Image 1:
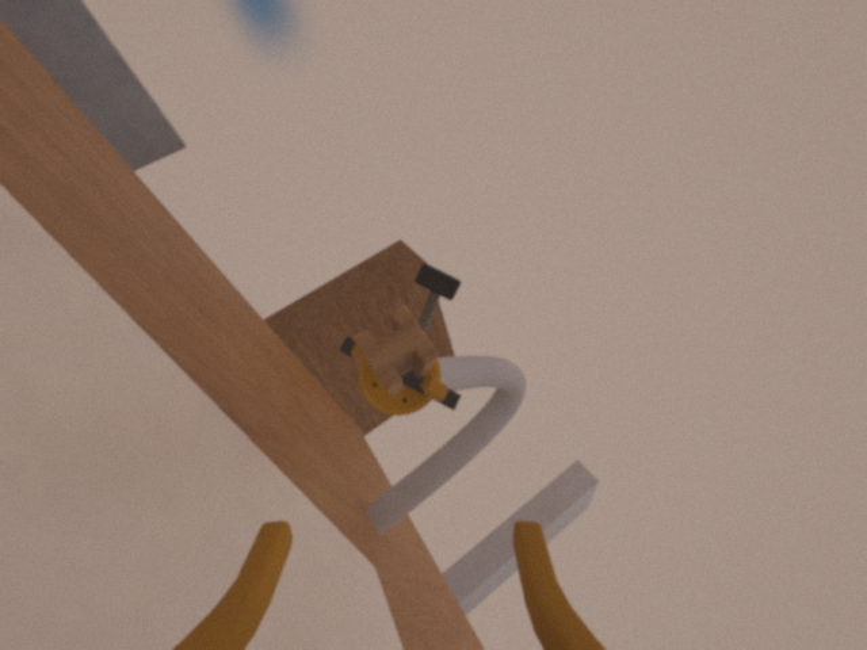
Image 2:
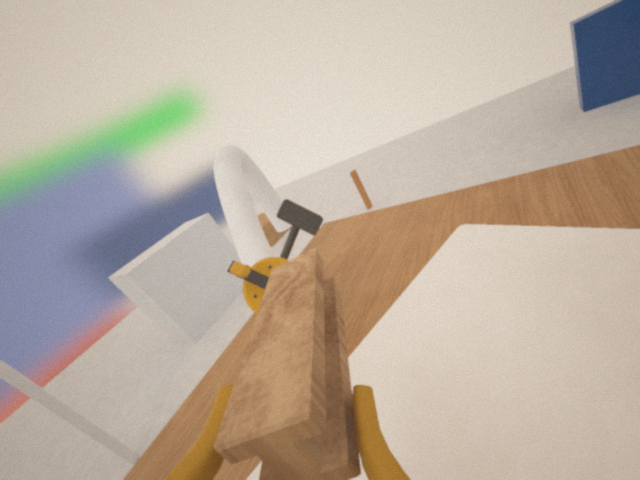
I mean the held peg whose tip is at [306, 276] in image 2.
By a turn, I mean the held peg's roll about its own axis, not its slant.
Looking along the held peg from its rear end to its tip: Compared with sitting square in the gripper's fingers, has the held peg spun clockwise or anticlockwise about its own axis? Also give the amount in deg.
28° anticlockwise

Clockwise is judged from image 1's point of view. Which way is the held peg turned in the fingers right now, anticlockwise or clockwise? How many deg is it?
28° clockwise

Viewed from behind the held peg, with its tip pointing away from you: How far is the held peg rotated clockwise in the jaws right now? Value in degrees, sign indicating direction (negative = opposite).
-28

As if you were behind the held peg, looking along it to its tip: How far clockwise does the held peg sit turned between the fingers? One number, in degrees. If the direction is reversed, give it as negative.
-28
